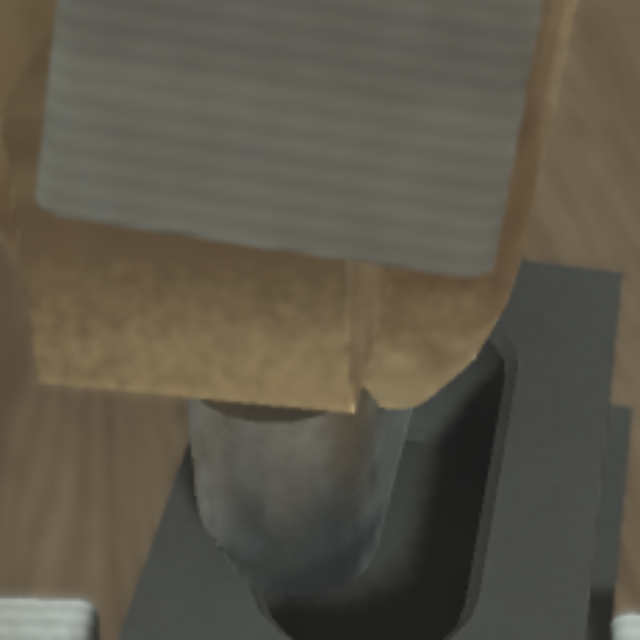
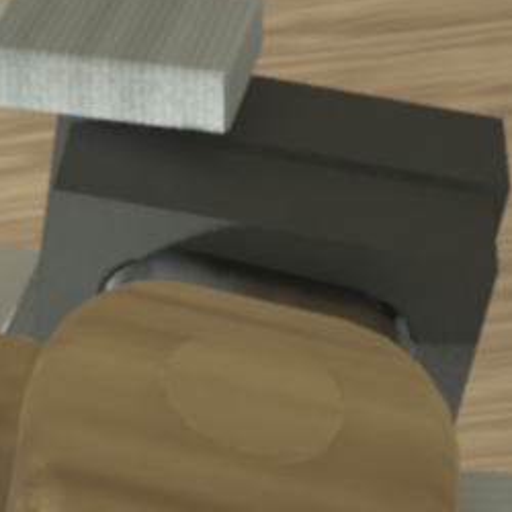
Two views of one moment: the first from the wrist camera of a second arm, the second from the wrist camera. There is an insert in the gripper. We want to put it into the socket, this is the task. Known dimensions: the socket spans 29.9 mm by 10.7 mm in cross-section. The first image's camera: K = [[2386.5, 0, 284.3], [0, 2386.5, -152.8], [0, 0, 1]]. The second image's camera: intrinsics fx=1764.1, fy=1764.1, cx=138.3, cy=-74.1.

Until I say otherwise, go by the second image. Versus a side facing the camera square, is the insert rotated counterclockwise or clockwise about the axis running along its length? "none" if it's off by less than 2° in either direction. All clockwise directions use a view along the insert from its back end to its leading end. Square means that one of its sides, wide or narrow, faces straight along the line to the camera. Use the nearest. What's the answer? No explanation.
Clockwise
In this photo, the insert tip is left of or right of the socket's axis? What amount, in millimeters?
0.3 mm right
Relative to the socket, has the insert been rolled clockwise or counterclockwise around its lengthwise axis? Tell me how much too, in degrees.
1° clockwise
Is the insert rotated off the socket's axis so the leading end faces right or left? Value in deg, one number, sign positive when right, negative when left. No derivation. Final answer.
+3
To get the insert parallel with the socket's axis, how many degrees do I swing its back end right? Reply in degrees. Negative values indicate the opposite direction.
+3
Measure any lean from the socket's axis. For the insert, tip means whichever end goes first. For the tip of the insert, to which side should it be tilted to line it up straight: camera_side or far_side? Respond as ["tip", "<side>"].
["tip", "camera_side"]
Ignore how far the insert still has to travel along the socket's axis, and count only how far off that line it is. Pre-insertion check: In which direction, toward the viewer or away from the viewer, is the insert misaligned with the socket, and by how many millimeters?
Toward the viewer, 3.5 mm
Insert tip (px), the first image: (331, 437)
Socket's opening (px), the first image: (392, 460)
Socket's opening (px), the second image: (254, 324)
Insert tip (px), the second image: (259, 303)
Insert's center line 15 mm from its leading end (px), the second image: (242, 400)
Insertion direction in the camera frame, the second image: [0.12, -0.45, 0.88]
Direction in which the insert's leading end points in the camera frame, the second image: [0.16, -0.38, 0.91]
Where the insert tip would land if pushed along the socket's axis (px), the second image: (260, 296)
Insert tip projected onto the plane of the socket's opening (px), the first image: (331, 451)
